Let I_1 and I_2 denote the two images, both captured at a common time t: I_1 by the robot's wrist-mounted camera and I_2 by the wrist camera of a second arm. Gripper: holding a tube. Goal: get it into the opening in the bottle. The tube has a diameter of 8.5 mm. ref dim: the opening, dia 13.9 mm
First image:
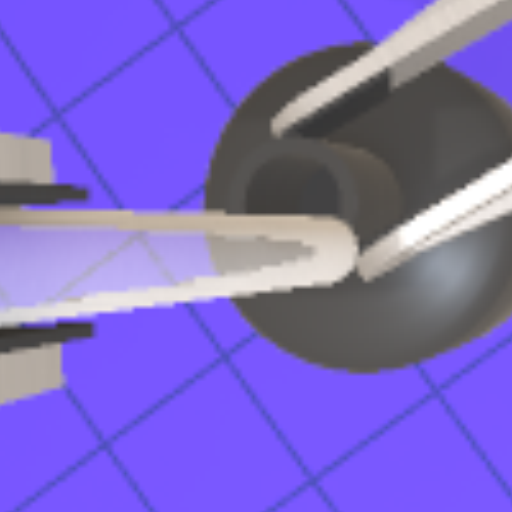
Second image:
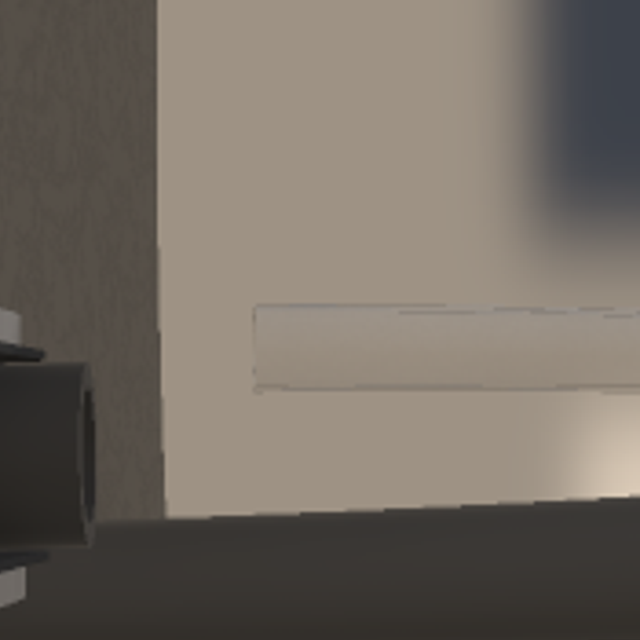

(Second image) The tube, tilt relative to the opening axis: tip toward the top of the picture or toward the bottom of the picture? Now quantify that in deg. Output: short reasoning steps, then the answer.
Tip at (254, 348)
30 mm back along its center line: (554, 349)
If it were straight, that would be at (554, 349)
The difference has a component of 0.3 px toward the bottom of the picture
At about 9.89 px/mm, that's 0.3 / 9.89 = 0.0 mm
Its back end leans asin(0.0 / 30) = 0° that way
=> 0°
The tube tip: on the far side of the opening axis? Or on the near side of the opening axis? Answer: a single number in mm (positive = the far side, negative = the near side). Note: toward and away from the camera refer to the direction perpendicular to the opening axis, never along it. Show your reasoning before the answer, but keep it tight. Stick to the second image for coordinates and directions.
The second image: tip at (254, 348), opening at (89, 454)
The first image: tip at (324, 250), opening at (292, 203)
Let g be the gap along the axis, d the offset away from the second image's camera, and s the offset downward in the second image
s ≈ -10.2 mm
In the second image it looks 16.1 mm out along the axis: 1.0 g + 0.1 d = 16.1
In the first image it looks -4.5 mm out along the axis: 0.26 g + 0.76 d + 0.6 s = -4.5
Solving: g = 16.4 mm, d = -3.5 mm
=> -3.5
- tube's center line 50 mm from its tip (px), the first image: (201, 256)
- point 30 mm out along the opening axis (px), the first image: (227, 199)
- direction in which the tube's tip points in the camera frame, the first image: [0.14, -0.07, 0.99]
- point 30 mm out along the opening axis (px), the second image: (386, 450)
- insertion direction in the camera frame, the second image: [-0.99, 0.02, -0.12]
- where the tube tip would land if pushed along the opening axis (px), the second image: (83, 351)
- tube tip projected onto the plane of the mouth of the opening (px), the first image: (354, 248)
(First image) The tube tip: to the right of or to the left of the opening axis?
right
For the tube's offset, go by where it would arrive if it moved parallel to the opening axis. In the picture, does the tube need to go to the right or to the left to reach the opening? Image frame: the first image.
It needs to go to the left.
